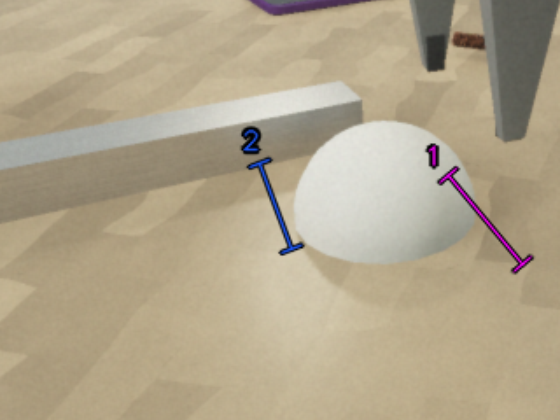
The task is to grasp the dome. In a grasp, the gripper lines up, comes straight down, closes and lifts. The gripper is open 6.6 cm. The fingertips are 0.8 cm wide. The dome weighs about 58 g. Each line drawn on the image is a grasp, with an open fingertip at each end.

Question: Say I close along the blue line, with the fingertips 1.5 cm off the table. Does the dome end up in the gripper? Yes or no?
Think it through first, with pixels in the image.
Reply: Open fingertips: (259, 163) and (291, 248)
Way in: clear.
Between the pads: nothing. They close 0.7 cm to the side of it.
Answer: No
